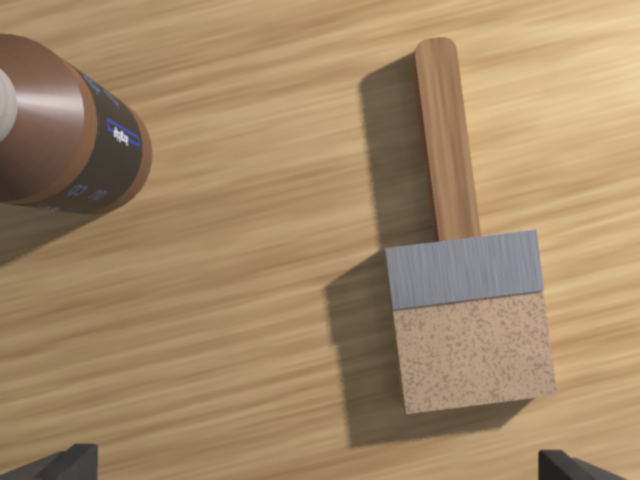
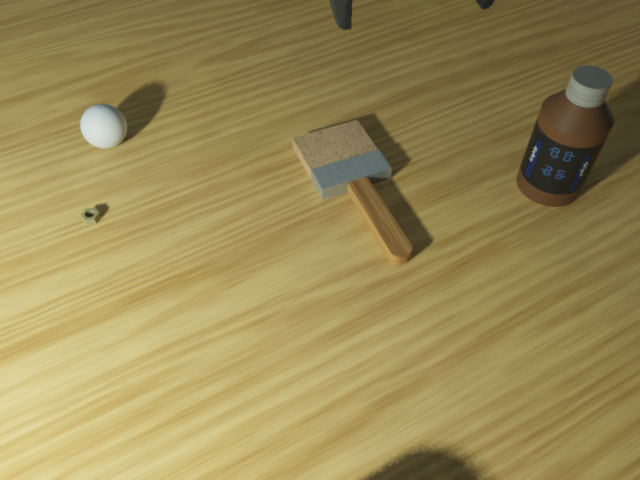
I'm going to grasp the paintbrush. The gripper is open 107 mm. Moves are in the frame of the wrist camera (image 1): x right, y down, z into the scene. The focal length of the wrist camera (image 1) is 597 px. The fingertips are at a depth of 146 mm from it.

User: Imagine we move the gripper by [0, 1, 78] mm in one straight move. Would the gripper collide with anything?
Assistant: No
